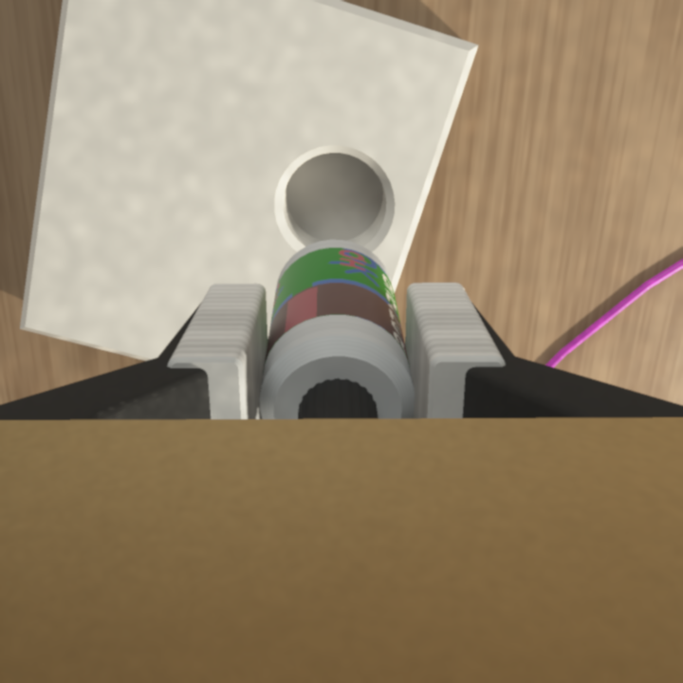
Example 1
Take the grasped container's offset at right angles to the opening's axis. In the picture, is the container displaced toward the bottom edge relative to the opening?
Yes
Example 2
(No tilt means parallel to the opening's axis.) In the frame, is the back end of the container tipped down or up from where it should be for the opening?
down
